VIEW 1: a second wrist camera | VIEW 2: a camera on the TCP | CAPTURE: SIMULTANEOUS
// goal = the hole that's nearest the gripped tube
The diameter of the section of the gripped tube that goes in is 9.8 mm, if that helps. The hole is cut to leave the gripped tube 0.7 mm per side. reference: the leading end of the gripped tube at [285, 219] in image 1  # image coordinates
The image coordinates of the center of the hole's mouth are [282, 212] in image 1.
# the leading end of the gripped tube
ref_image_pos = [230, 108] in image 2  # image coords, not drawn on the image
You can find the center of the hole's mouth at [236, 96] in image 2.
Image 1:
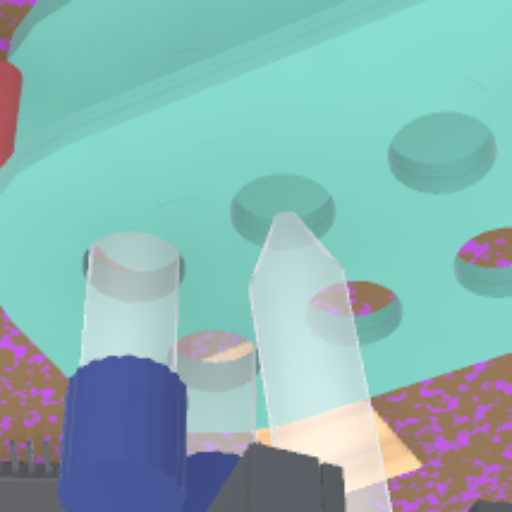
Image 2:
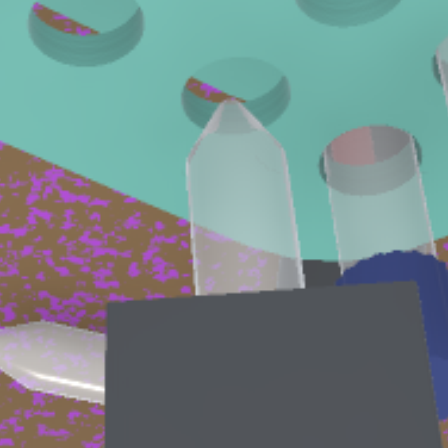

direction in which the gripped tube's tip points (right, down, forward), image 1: [-0.15, -0.81, 0.57]
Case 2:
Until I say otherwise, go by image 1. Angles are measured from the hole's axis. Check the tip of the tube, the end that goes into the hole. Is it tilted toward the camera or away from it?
Toward the camera
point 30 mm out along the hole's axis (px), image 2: [262, 334]
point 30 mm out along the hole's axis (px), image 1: [288, 443]
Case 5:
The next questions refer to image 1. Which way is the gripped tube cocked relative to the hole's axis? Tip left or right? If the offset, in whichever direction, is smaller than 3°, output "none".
left
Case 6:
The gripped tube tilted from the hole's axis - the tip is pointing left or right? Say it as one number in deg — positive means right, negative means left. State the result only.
-6.4
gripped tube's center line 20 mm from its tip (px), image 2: [245, 244]
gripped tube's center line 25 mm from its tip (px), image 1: [320, 415]
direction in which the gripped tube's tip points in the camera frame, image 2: [-0.08, -0.68, 0.73]
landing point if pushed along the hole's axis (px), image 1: [285, 208]
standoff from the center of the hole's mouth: 1.6 mm
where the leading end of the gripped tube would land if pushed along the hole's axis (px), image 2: [229, 97]
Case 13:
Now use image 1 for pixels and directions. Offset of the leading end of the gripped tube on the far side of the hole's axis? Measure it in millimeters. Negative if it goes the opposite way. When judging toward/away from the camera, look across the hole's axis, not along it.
-0.7
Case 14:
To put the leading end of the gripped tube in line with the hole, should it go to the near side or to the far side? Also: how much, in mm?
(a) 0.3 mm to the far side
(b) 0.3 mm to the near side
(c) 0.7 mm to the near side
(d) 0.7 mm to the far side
d
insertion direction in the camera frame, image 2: [-0.09, -0.77, 0.64]
